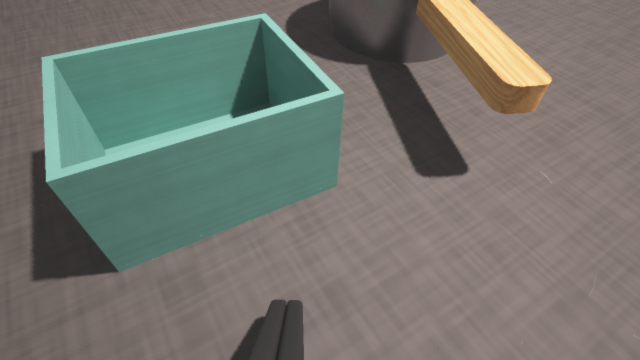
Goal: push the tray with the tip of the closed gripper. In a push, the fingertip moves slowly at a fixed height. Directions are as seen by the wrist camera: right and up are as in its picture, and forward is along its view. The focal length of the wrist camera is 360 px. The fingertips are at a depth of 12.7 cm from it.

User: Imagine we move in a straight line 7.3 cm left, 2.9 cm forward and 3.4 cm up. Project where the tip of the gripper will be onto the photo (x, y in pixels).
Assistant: [124, 204]

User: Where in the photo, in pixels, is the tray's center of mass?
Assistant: [203, 136]

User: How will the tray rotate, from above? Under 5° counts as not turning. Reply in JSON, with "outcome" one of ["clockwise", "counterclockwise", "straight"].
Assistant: {"outcome": "clockwise"}

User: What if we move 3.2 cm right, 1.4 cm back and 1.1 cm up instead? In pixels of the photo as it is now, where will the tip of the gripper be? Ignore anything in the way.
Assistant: [383, 285]
